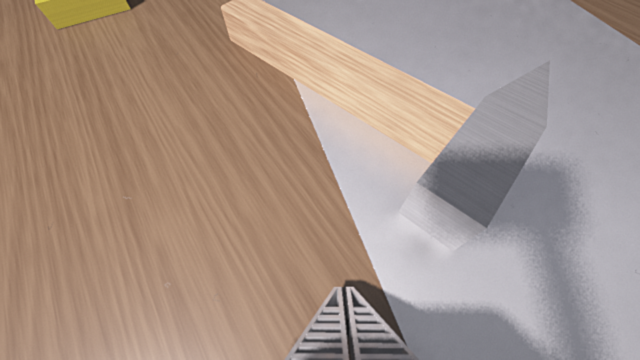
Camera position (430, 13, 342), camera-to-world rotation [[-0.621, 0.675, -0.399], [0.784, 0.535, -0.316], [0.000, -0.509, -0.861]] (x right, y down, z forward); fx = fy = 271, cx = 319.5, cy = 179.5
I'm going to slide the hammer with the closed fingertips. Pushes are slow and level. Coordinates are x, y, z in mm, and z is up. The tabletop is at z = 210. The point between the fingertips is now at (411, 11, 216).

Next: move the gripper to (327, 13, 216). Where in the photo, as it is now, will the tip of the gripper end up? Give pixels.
(435, 171)

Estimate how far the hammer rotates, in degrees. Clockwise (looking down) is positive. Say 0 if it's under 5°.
0
